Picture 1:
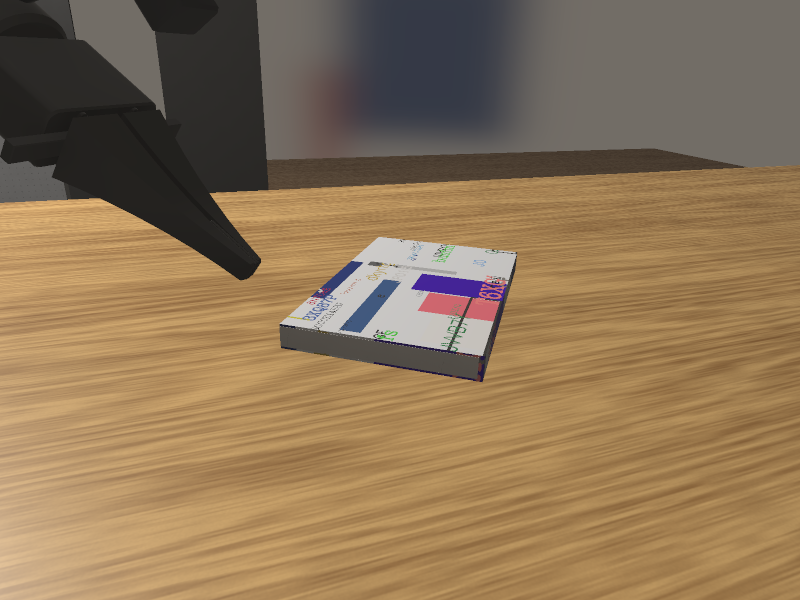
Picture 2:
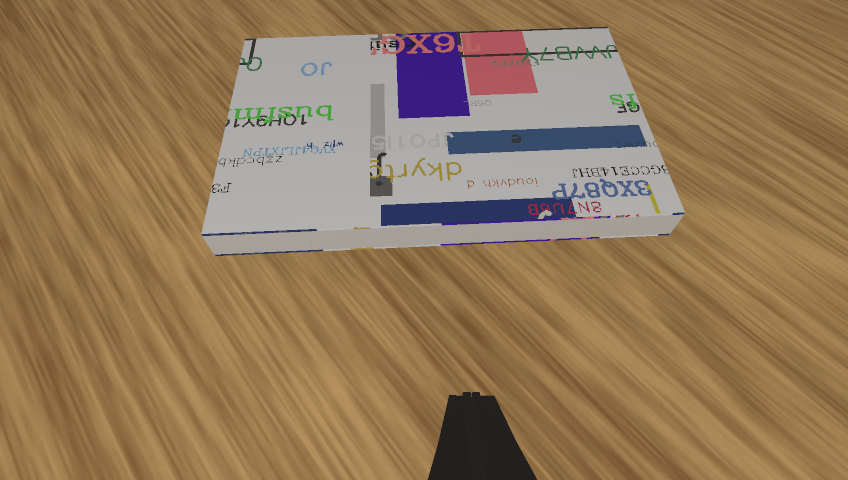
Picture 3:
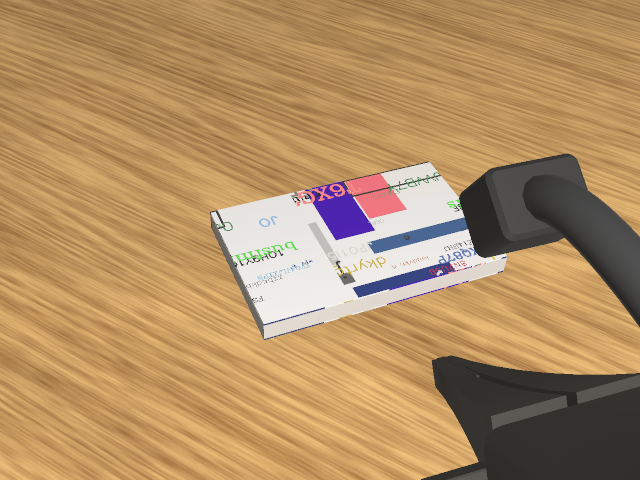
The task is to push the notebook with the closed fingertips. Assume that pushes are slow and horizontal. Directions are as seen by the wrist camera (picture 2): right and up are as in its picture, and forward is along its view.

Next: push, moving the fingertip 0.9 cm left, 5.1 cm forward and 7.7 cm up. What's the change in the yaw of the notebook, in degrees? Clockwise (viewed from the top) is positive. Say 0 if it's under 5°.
0

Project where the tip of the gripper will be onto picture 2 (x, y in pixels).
[429, 123]

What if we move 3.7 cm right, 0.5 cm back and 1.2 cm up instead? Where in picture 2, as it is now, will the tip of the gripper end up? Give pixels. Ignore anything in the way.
[647, 367]

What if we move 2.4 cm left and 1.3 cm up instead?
[364, 357]
